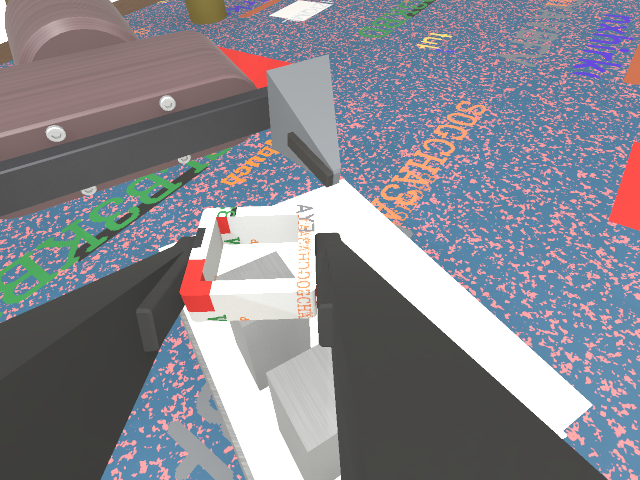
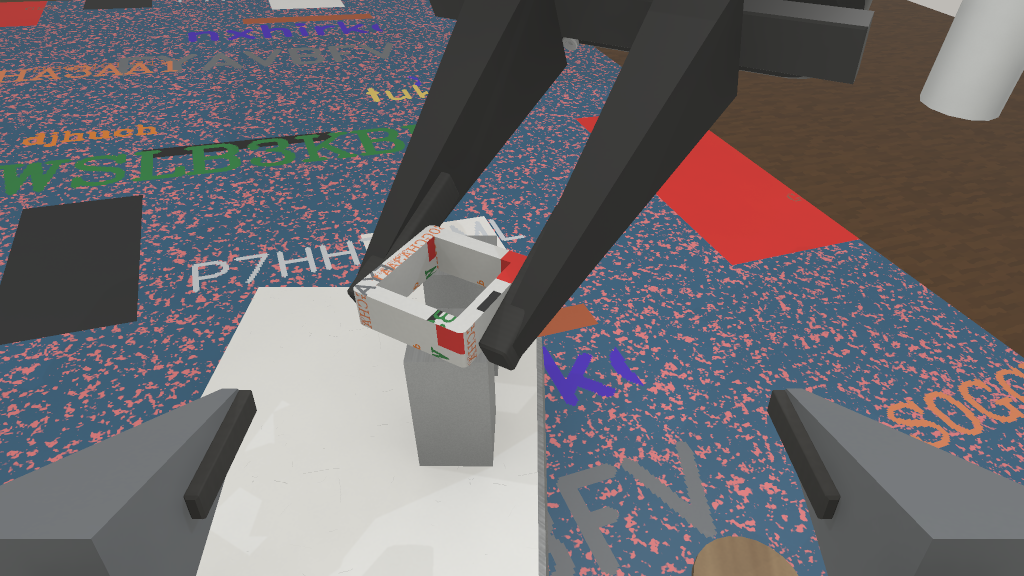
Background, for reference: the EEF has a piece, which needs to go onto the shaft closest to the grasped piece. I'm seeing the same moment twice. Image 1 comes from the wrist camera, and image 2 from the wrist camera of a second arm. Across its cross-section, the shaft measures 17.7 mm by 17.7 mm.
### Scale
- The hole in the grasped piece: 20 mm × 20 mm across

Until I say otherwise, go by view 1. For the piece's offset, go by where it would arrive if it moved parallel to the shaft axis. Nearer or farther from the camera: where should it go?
farther

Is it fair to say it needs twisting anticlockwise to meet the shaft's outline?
Yes
